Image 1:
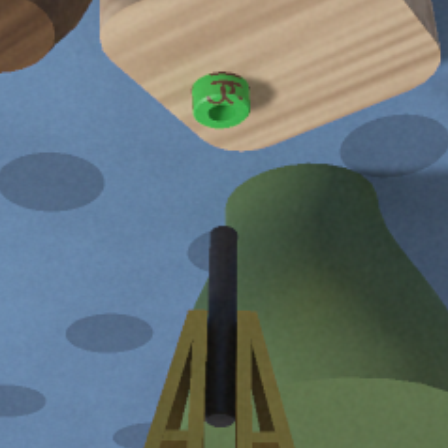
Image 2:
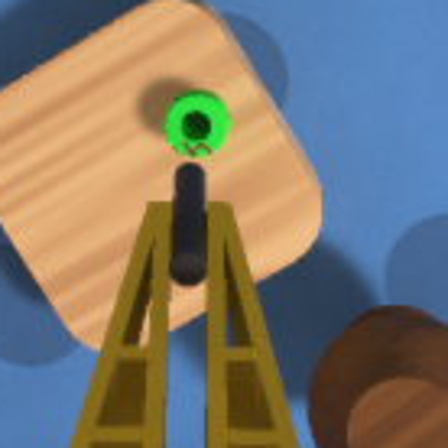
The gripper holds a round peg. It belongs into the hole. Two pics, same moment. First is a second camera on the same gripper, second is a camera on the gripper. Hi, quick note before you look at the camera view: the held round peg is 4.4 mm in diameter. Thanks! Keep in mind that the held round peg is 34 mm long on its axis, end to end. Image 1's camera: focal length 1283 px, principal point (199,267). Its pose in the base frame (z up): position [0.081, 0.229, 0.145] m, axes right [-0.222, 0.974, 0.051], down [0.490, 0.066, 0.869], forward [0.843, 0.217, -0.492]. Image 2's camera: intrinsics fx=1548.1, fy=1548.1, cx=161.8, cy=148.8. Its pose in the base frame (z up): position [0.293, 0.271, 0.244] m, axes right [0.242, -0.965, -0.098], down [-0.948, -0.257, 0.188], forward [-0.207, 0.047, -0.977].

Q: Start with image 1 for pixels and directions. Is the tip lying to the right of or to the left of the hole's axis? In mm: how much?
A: Left, 1 mm

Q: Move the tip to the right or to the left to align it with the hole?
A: Right
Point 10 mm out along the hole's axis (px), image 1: (225,162)
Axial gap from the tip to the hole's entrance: 25 mm
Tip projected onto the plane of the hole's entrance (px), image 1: (214,104)

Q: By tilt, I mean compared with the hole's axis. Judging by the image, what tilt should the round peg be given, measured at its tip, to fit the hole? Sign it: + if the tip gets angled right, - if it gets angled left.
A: -4°

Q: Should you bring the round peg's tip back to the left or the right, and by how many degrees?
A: The left, 4°
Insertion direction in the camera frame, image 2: [0.10, -0.19, 0.98]
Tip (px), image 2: (190,176)
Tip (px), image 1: (223,233)

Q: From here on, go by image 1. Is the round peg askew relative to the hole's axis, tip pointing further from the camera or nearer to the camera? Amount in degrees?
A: Further, 7°

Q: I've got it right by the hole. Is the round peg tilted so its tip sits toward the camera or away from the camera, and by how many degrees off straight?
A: Tip away from the camera, 7°
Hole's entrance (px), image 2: (195,126)
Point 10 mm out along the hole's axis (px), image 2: (190,138)
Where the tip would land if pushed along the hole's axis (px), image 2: (203,142)
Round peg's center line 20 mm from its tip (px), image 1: (221,340)
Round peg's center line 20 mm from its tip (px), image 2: (189,228)
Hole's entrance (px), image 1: (221,113)

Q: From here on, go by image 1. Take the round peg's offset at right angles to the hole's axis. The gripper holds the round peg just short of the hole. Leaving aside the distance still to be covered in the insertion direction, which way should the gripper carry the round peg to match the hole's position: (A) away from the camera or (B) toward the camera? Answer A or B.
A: A

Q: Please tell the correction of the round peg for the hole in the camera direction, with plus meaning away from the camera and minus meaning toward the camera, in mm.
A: +2 mm
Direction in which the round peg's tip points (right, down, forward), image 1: [0.03, -0.81, 0.59]
